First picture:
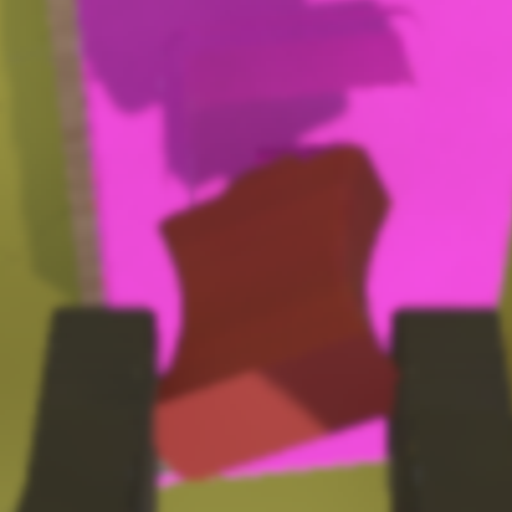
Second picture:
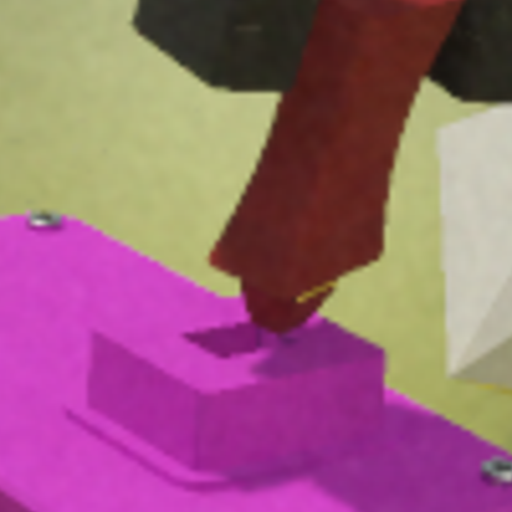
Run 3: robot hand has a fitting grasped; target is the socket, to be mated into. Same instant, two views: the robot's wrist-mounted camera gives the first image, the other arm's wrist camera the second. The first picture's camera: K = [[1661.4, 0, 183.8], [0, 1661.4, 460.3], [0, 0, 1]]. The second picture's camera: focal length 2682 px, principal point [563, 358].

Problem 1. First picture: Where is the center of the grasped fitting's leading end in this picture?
[273, 174]

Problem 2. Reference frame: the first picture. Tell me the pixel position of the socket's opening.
[303, 170]

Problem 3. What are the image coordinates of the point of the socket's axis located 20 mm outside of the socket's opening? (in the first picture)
[338, 323]

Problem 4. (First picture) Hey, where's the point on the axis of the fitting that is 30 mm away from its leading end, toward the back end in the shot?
[273, 380]

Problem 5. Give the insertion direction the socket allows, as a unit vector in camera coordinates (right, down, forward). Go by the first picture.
[-0.11, -0.79, 0.60]

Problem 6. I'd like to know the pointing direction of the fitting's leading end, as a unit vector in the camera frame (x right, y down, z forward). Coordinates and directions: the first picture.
[0.04, -0.69, 0.72]

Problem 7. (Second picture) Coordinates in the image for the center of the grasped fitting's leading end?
[276, 323]

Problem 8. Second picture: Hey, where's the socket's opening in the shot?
[239, 338]

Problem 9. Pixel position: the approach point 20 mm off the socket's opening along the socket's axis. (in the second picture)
[253, 132]

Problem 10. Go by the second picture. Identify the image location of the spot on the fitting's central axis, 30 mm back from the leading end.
[371, 26]

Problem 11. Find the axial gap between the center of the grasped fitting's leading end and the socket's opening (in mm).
1.5 mm

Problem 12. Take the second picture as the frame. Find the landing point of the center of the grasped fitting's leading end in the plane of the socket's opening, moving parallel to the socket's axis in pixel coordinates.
[275, 337]

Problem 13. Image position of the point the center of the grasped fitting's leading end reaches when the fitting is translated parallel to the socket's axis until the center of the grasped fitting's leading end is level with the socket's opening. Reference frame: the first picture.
[271, 164]

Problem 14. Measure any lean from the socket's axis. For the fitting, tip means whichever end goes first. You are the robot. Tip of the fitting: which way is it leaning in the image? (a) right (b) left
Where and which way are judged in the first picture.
a

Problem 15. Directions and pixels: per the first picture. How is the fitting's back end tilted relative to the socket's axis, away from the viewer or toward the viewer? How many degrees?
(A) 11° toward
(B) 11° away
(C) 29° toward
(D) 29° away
A

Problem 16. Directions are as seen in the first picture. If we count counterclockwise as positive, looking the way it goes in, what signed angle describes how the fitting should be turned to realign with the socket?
-25°

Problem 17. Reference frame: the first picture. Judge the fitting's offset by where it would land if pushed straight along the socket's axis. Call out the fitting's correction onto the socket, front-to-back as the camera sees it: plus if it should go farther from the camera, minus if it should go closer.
+1.8 mm

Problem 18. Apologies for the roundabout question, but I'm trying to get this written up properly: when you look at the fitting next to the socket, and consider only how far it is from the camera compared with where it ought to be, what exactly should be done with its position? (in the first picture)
Move it farther from the camera

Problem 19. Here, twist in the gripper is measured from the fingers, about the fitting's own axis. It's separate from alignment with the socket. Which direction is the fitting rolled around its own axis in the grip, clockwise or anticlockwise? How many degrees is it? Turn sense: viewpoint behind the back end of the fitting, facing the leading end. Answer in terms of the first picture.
Anticlockwise, 25°

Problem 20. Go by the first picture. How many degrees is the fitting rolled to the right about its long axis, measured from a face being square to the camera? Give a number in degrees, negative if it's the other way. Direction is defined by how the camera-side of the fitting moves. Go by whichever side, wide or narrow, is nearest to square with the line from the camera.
-25
